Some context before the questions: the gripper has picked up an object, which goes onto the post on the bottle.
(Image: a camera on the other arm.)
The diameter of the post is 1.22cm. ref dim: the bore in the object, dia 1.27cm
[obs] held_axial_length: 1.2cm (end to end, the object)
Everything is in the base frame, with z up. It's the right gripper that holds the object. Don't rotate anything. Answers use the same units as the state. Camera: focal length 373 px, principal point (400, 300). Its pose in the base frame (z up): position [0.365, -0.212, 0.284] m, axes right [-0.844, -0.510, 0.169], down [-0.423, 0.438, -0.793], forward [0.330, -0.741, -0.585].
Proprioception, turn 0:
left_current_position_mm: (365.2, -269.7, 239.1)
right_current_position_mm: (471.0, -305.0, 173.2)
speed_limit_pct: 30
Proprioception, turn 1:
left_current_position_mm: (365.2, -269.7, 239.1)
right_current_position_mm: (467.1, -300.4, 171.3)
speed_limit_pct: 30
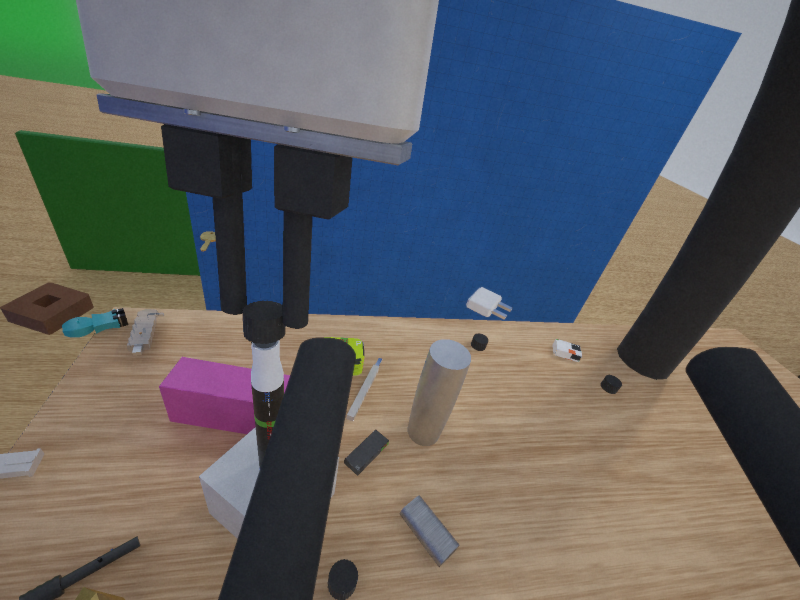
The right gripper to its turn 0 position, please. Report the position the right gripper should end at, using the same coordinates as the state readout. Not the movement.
(471.0, -305.0, 173.2)
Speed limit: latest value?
30%
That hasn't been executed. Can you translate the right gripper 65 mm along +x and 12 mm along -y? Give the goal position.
(532.1, -312.4, 171.3)
